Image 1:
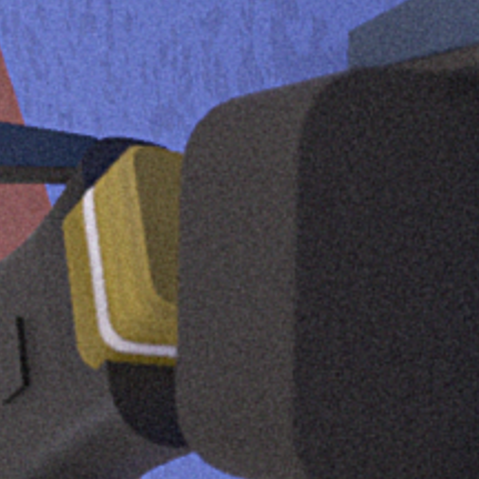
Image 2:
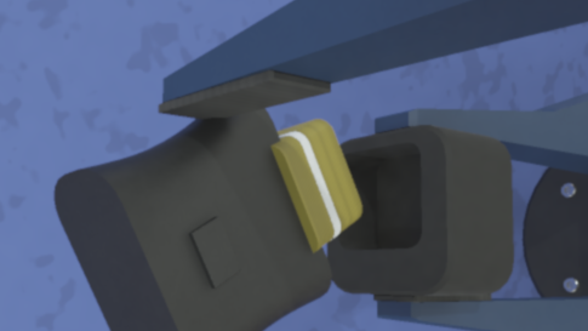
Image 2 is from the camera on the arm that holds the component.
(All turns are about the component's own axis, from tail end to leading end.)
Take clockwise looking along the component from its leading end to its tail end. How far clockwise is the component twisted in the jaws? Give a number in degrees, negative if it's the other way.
7.9
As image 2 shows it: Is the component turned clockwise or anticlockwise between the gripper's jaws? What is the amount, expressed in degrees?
7.9 degrees anticlockwise
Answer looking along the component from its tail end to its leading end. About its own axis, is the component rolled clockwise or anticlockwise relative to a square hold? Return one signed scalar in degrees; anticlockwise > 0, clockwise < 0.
7.9
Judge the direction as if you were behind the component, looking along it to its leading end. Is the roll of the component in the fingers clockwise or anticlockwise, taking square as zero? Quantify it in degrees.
7.9 degrees anticlockwise
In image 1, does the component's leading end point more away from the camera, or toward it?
Toward
